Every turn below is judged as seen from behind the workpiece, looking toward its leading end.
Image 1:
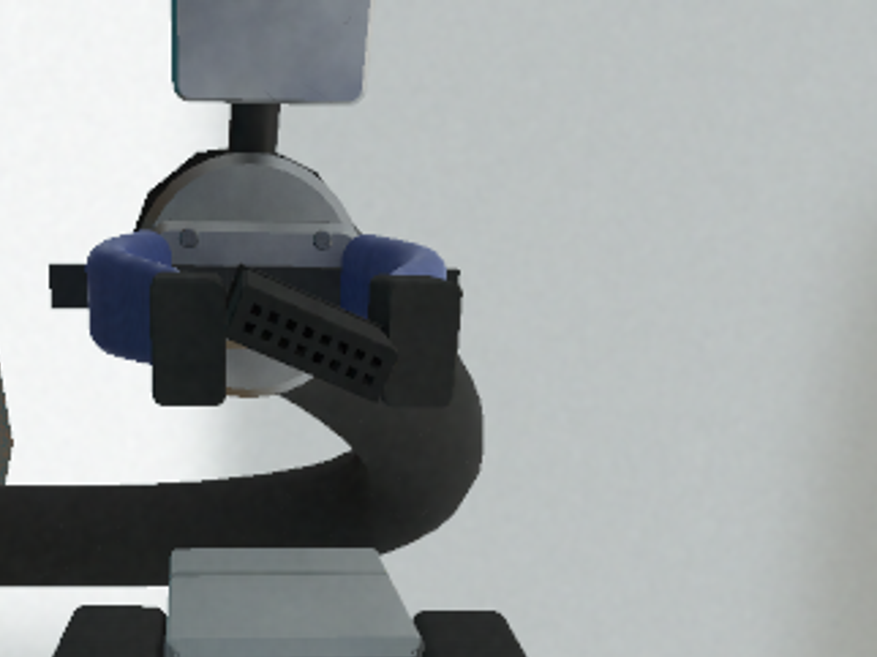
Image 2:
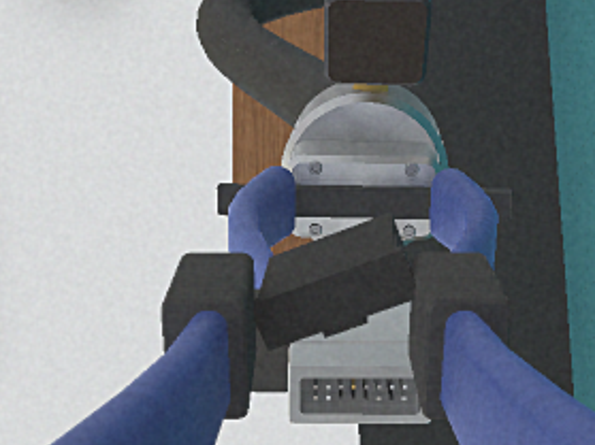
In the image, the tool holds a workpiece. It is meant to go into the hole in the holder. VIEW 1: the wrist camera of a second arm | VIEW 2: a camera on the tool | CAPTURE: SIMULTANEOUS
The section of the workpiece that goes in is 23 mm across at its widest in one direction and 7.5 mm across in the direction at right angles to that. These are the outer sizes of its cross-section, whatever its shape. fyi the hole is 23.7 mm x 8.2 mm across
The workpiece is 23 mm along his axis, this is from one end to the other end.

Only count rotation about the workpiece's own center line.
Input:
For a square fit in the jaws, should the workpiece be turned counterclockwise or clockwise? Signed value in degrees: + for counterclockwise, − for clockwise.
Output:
-21.9
